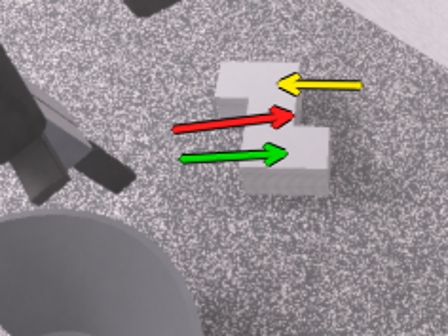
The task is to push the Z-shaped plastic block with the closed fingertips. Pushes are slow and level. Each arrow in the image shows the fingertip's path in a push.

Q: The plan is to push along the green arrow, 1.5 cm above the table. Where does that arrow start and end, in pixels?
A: From (182, 159) to (282, 153)

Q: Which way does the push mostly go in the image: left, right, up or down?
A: right

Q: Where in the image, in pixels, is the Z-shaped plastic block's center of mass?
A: (273, 126)

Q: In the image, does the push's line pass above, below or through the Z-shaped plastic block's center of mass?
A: Below it

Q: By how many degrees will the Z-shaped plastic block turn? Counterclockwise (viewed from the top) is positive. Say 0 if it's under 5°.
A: 31
